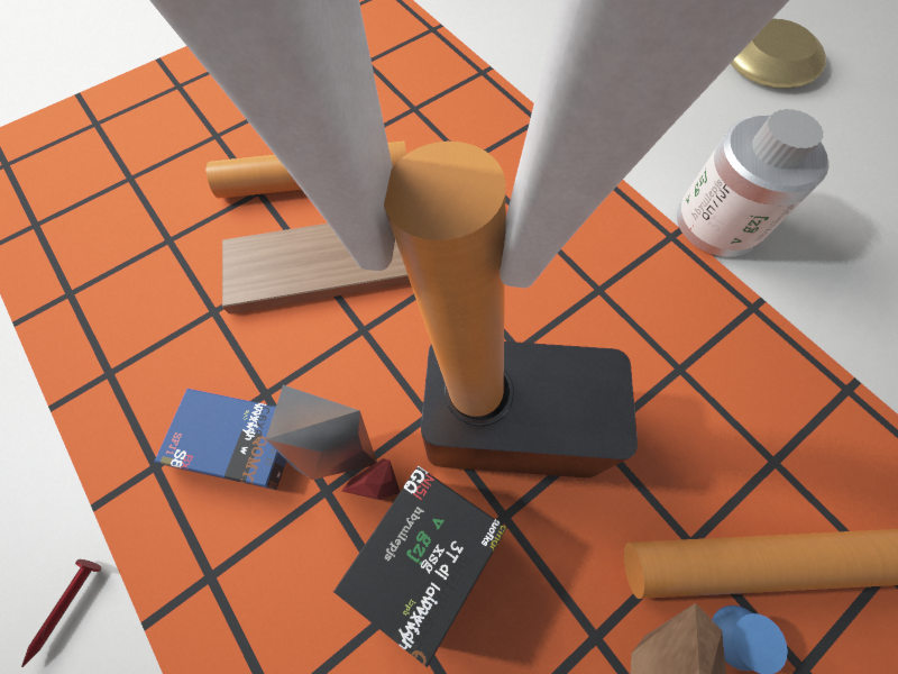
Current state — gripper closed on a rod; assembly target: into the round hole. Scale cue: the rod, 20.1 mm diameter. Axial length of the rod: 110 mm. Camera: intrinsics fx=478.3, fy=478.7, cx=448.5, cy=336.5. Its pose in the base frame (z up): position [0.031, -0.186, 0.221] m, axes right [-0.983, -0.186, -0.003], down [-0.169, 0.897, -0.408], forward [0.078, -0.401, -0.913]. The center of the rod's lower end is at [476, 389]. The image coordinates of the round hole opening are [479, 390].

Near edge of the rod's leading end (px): [471, 416]
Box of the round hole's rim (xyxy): [449, 362, 509, 420]
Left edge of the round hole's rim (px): [449, 385]

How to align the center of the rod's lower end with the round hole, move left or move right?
Right

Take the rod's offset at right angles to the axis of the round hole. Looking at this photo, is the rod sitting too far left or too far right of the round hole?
It's sitting too far left.
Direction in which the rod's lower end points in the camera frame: [0.10, 0.40, 0.91]

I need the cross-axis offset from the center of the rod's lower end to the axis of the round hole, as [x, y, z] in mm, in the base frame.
[-1.1, -0.4, 0.0]

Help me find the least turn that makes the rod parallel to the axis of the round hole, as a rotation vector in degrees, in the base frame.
[2, -5, 0]
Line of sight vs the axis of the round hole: 18°

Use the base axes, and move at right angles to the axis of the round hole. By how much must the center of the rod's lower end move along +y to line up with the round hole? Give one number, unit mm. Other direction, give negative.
-0.4
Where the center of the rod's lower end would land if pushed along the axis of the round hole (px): [476, 390]
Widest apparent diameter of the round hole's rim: 61 px
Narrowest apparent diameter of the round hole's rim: 57 px

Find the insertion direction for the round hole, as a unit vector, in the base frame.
[0.00, 0.00, -1.00]

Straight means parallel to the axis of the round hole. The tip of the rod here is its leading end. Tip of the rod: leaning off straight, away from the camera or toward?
Away

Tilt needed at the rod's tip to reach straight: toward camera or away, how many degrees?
Toward, 2°

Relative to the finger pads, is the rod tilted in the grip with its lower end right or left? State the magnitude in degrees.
Right, 7°
